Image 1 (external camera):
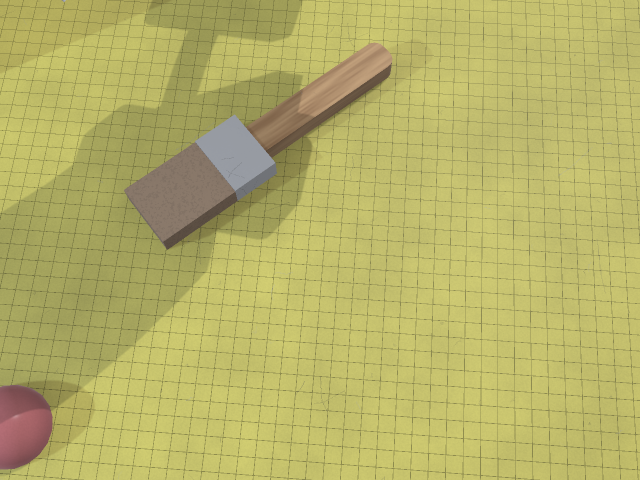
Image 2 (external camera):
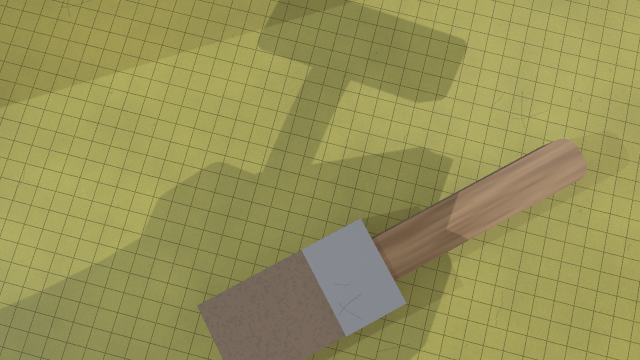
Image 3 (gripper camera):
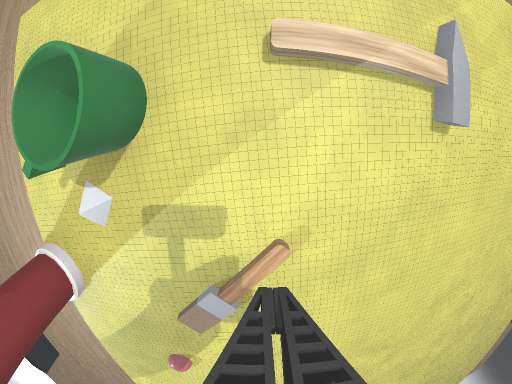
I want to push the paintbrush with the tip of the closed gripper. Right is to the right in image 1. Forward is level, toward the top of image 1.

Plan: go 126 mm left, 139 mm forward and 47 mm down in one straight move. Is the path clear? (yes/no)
no
